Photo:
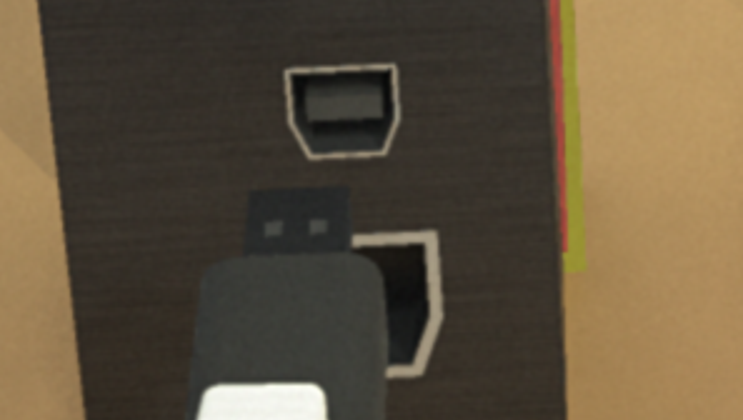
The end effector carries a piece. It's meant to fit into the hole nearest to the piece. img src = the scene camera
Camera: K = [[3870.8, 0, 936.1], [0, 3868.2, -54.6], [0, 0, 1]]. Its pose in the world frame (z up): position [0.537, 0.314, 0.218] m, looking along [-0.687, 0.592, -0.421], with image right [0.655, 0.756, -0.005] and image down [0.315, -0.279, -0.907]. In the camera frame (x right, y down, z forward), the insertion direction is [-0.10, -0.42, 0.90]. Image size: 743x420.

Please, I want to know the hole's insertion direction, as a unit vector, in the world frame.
[-0.82, 0.58, 0.00]
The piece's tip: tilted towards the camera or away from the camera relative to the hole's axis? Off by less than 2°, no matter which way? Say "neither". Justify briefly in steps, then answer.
Tip at (302, 222)
20 mm back along its center line: (290, 375)
If it were straight, that would be at (290, 348)
The difference has a component of 27.7 px away from the camera
At about 11.25 px/mm, that's 27.7 / 11.25 = 2.5 mm
Its rear end leans asin(2.5 / 20) = 7° that way, so its tip points towards the camera
So: Towards
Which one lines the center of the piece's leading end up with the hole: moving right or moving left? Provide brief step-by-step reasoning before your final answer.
Tip at (302, 222), hole at (343, 111)
Gap along the axis ≈ 19.5 mm
Pushed straight in, it lands at (313, 113)
Its miss has a component of 29.8 px left
Scale that way ≈ 11.78 px/mm
Offset = 29.8 / 11.78 = 2.5 mm
So: Right
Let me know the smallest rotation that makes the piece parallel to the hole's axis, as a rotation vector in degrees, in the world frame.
[-4, -6, 1]
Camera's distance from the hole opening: 33.7 cm
